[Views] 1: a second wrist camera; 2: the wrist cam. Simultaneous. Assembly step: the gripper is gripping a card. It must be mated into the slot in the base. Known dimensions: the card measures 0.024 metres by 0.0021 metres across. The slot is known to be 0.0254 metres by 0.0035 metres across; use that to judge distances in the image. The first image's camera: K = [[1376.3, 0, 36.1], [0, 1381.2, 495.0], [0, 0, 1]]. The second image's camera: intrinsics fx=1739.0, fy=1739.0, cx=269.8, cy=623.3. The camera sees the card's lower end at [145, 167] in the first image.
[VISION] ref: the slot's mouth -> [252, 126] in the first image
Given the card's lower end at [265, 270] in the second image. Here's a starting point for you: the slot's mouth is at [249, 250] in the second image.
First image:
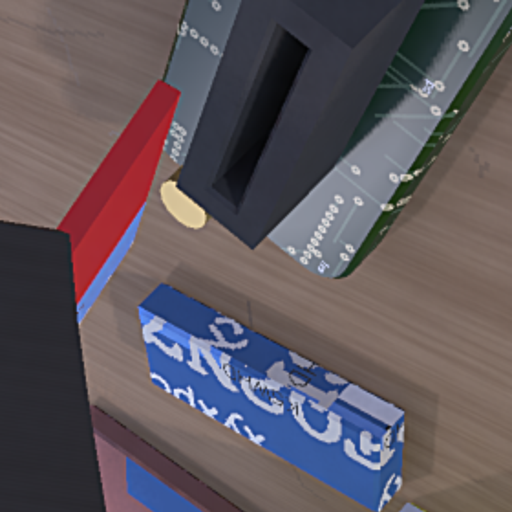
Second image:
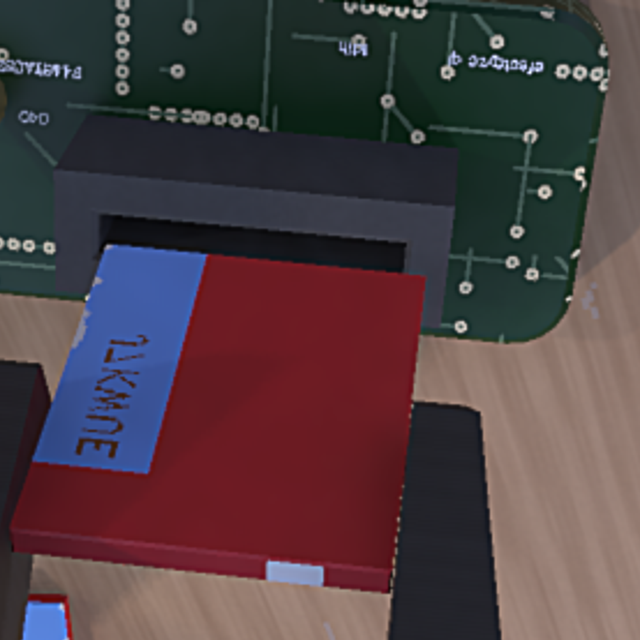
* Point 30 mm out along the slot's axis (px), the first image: [35, 338]
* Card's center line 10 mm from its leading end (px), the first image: [89, 251]
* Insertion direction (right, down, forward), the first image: [0.66, -0.68, 0.31]
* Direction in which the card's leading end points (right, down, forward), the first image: [0.51, -0.80, 0.33]
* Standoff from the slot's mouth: 12 mm
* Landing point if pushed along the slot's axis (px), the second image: [282, 212]
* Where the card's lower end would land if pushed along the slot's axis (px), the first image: [229, 86]
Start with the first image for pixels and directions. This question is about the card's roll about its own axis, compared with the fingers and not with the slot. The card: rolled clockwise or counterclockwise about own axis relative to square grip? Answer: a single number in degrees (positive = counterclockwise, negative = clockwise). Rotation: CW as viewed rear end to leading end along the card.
0
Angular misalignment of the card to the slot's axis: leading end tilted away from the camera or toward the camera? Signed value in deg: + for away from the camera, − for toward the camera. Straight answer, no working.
3
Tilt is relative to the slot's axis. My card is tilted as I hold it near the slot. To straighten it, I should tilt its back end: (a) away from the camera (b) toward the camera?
a
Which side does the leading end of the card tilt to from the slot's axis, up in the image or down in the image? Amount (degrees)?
Up, 11 degrees
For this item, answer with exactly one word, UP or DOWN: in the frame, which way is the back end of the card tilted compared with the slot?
DOWN
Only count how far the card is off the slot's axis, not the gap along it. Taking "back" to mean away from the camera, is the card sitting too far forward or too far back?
too far forward
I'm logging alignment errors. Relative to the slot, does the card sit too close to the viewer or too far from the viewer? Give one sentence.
It sits too close to the viewer.
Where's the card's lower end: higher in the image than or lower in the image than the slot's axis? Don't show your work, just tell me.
Higher
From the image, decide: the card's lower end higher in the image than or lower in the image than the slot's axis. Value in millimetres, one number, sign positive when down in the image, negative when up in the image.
-4
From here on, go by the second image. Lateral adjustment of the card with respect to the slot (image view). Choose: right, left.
Left
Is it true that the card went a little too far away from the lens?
No
